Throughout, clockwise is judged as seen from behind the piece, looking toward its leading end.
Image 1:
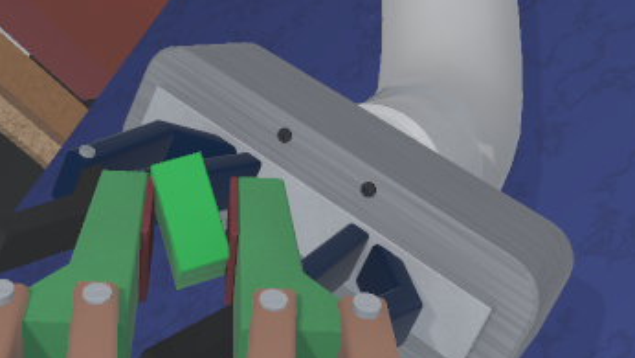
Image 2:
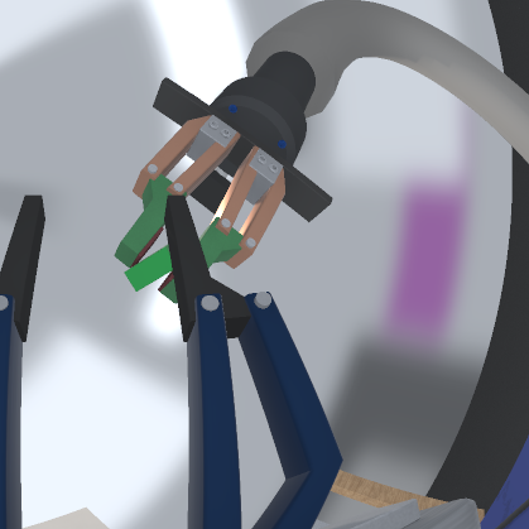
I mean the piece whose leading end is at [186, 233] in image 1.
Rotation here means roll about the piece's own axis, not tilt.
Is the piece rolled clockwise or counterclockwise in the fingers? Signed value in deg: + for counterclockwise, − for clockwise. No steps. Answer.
+19.6
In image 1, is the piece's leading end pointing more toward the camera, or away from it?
away
